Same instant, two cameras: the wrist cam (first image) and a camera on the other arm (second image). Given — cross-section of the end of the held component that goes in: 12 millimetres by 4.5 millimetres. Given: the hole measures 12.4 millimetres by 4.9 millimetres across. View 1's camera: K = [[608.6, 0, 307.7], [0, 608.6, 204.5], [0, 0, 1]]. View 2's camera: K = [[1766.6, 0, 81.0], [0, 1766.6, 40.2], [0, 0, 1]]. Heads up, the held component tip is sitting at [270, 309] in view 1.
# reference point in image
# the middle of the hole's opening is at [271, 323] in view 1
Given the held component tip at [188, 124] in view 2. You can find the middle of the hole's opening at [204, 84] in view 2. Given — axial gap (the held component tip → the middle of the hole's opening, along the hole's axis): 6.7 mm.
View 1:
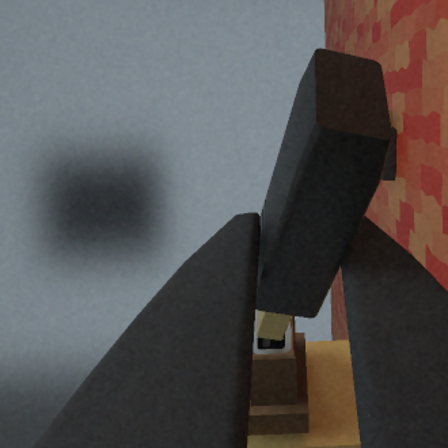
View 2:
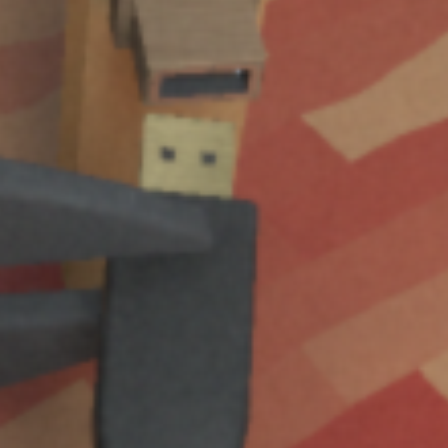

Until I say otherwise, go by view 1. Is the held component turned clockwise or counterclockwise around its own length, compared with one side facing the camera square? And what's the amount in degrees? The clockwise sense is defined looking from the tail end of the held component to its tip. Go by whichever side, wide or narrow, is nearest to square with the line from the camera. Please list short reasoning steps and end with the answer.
Across its tip, its midline runs from [257, 308] to [282, 311]
Square to the camera, that would run from [258, 305] to [282, 314]
So it's rolled about 15° counterclockwise
Final answer: 15 deg counterclockwise
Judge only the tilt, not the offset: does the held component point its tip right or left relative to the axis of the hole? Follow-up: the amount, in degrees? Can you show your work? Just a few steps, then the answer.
Tip at [270, 309]
30 mm back along its center line: [314, 190]
If it were straight, that would be at [260, 160]
The difference has a component of 50.5 px right
At about 6.96 px/mm, that's 50.5 / 6.96 = 7.3 mm
Its tail end leans asin(7.3 / 30) = 14° that way, so its tip points left
Final answer: 14 deg left
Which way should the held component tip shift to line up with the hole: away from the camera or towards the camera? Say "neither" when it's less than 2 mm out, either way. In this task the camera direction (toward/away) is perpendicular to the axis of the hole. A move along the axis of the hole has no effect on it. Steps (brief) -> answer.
View 1: tip at [270, 309], hole at [271, 323]
View 2: tip at [188, 124], hole at [204, 84]
Let g be the gap along the axis, d the offset away from view 1's camera, and s the offset to the right in view 1
s ≈ 0.0 mm
In view 1 it looks 2.4 mm out along the axis: 0.71 g + 0.71 d = 2.4
In view 2 it looks -3.3 mm across the axis (right is positive): 0.98 d - 0.2 s = -3.3
Solving: g = 6.7 mm, d = -3.4 mm
Final answer: away
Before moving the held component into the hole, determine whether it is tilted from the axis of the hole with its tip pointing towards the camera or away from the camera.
away
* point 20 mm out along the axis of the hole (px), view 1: [266, 237]
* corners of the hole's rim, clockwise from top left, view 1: [259, 301], [284, 300], [285, 348], [257, 349]
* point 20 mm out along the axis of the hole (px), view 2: [231, 200]
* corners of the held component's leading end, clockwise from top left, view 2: [145, 112], [235, 122], [231, 136], [142, 126]
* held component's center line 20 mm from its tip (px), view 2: [179, 265]
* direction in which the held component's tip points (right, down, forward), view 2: [0.09, -0.88, 0.47]
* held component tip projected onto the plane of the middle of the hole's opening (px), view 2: [180, 86]
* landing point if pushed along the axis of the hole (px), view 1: [272, 337]
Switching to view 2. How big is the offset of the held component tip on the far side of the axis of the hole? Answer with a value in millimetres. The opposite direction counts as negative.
-0.7
